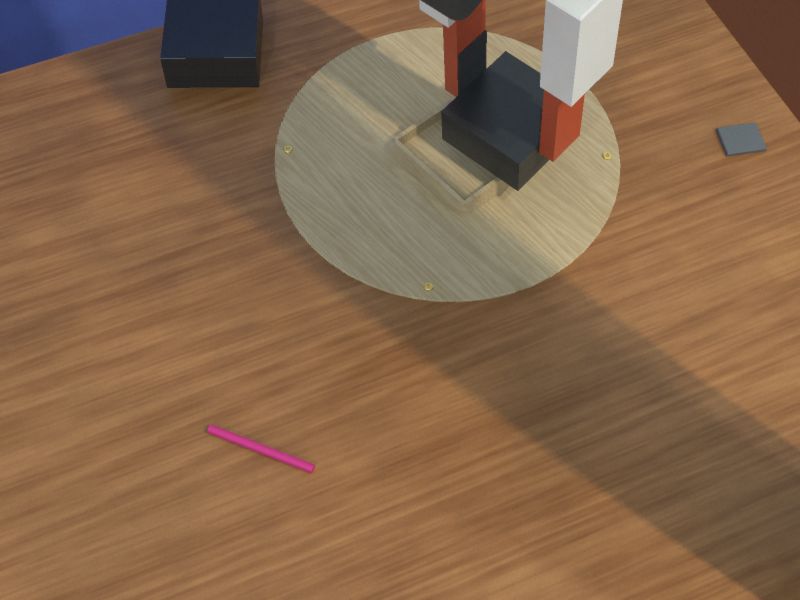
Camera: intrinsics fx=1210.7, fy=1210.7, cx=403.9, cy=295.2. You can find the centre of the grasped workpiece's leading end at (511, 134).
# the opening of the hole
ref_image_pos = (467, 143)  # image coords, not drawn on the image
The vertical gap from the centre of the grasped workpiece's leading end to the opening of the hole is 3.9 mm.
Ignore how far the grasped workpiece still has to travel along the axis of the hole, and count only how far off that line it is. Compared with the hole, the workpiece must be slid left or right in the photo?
Left

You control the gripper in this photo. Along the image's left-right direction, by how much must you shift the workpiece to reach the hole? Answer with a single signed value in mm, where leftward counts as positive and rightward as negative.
+23.8 mm

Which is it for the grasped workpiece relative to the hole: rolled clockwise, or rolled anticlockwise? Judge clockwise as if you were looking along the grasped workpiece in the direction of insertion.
anticlockwise

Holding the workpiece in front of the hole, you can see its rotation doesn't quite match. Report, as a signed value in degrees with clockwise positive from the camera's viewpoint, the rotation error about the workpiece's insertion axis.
-7 degrees

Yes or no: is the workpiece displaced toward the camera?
No

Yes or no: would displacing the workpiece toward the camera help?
Yes

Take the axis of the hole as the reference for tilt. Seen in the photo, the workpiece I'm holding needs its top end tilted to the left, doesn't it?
No

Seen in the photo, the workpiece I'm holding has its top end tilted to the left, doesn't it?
Yes

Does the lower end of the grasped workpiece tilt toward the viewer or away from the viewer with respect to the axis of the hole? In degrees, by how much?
away, 3°

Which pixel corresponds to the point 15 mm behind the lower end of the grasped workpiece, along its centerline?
(511, 117)

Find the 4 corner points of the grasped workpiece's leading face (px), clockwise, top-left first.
(442, 139), (504, 80), (580, 129), (517, 191)

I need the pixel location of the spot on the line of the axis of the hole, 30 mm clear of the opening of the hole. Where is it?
(470, 109)

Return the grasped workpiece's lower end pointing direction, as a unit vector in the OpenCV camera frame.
[0.05, 0.49, 0.87]

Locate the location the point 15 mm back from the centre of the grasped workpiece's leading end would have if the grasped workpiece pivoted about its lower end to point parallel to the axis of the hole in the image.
(513, 116)

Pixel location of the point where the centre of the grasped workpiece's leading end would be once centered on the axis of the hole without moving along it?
(468, 139)

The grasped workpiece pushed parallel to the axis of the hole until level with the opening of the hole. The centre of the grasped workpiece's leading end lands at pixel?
(510, 138)

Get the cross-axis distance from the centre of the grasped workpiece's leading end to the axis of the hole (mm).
24.8 mm
